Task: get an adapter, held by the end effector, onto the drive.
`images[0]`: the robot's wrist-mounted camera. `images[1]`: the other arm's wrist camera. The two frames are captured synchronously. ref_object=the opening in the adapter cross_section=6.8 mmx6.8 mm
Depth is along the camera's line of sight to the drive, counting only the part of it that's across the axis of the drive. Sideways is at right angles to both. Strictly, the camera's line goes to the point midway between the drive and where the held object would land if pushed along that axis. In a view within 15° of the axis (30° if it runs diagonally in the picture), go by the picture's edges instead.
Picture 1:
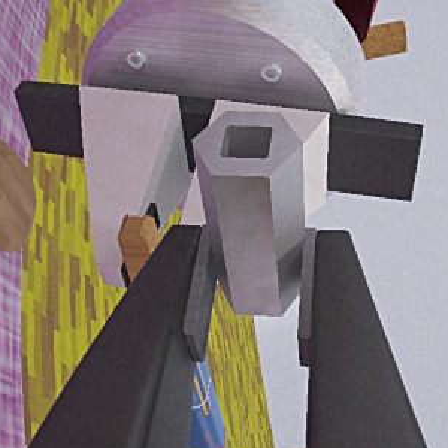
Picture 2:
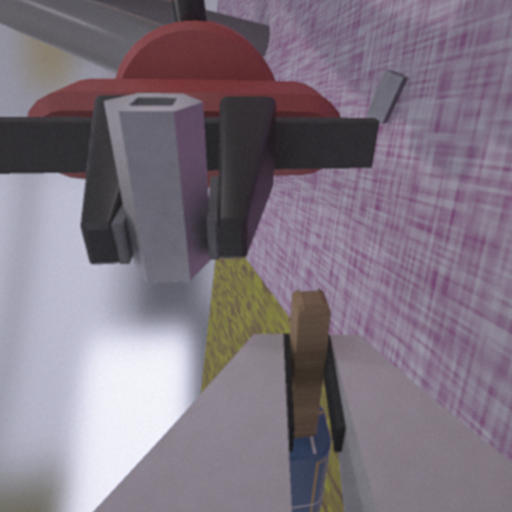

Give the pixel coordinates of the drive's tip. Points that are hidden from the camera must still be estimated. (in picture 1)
(134, 223)

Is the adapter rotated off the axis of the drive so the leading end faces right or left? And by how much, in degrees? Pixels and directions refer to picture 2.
1° left

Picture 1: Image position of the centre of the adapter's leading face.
(261, 284)

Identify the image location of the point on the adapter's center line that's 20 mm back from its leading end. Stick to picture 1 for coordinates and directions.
(252, 204)

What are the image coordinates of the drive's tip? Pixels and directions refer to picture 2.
(311, 297)

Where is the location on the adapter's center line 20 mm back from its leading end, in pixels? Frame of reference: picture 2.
(162, 172)

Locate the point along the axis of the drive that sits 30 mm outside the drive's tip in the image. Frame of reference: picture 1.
(104, 96)

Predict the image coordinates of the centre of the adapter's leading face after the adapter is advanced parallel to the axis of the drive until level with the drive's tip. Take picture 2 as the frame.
(173, 262)

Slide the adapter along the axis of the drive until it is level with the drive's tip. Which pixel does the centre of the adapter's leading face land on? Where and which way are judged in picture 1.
(262, 285)

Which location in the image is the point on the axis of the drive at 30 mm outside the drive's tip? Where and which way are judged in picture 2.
(325, 139)

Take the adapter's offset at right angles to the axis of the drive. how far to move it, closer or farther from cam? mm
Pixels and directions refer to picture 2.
closer, 13 mm

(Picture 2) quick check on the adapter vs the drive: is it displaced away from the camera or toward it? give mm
away from the camera, 13 mm

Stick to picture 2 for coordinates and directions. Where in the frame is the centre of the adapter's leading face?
(173, 261)
